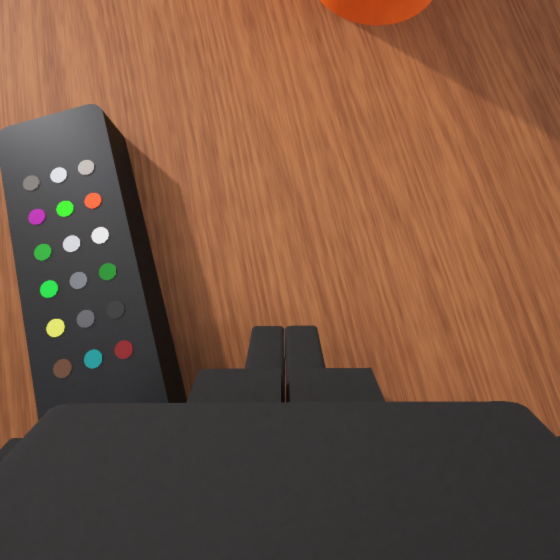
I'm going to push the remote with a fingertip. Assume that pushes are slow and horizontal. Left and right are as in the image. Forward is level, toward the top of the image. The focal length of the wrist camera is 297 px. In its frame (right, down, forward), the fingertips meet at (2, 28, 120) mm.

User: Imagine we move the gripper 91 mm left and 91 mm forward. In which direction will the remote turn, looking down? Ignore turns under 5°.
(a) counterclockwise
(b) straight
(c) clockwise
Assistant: a

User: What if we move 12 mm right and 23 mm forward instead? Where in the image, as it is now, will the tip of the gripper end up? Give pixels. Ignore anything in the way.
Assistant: (312, 294)

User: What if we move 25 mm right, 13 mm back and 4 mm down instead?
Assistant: (344, 382)

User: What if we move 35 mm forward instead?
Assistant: (284, 266)
